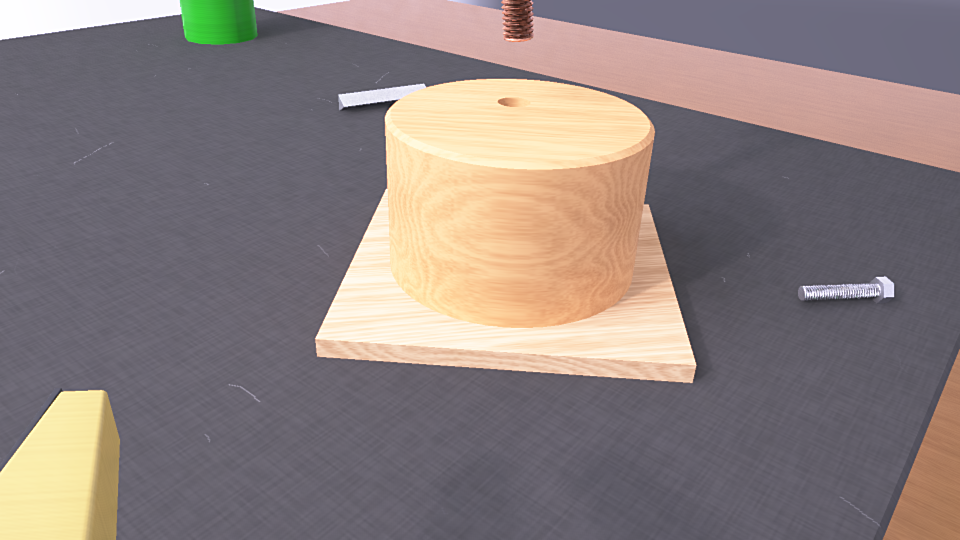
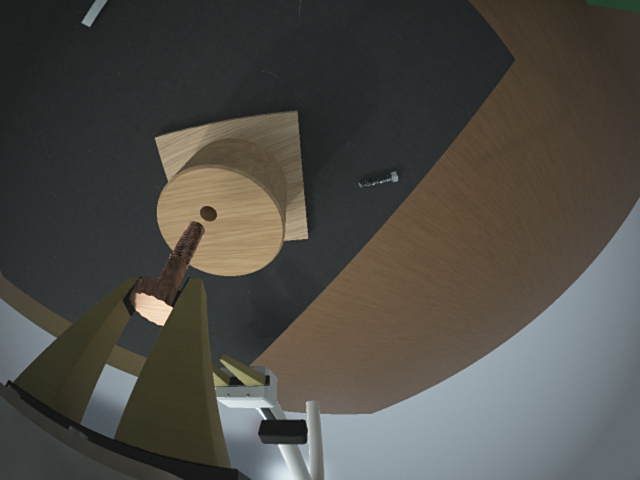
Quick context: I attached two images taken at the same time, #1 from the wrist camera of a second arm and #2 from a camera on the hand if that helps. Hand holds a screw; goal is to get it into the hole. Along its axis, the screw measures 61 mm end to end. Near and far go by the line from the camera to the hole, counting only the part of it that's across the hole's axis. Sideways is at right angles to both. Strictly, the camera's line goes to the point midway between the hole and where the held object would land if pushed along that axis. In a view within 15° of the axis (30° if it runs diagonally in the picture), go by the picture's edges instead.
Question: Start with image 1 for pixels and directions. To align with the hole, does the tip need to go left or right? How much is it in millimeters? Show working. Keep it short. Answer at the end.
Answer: Tip at (518, 38), hole at (514, 102)
Gap along the axis ≈ 23.5 mm
Pushed straight in, it lands at (515, 98)
Its miss has a component of 1.0 px right
Scale that way ≈ 2.54 px/mm
Offset = 1.0 / 2.54 = 0.4 mm
Answer: 0.4 mm left
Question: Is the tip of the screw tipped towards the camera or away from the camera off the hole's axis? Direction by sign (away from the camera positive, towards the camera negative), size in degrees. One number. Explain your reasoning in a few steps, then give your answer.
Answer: Tip at (518, 38)
10 mm back along its center line: (517, 10)
If it were straight, that would be at (520, 10)
The difference has a component of 0.2 px towards the camera
At about 0.5 px/mm, that's 0.2 / 0.5 = 0.4 mm
Its tail end leans asin(0.4 / 10) = 2° that way, so its tip points away from the camera
Answer: +2
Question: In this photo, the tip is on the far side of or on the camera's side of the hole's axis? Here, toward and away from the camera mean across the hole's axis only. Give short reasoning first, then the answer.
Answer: Image 1: tip at (518, 38), hole at (514, 102)
Image 2: tip at (196, 228), hole at (208, 213)
Let g be the gap along the axis, d the offset away from image 1's camera, and s the offset to the right in image 1
s ≈ 0.4 mm
In image 1 it looks 23.8 mm out along the axis: 0.96 g + 0.29 d = 23.8
In image 2 it looks 11.2 mm out along the axis: 0.6 g - 0.61 d - 0.52 s = 11.2
Solving: g = 23.5 mm, d = 4.4 mm
Answer: Far side
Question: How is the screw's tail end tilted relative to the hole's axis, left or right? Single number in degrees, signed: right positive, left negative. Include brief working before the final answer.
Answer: Tip at (518, 38)
10 mm back along its center line: (517, 10)
If it were straight, that would be at (520, 10)
The difference has a component of 2.5 px left
At about 2.68 px/mm, that's 2.5 / 2.68 = 0.9 mm
Its tail end leans asin(0.9 / 10) = 5° that way, so its tip points right
Answer: -5
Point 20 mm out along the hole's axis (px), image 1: (516, 50)
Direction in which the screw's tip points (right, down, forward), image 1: [0.06, 0.85, 0.53]
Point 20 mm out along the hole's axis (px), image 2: (200, 231)
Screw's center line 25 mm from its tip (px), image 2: (181, 257)
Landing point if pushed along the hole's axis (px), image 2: (206, 208)
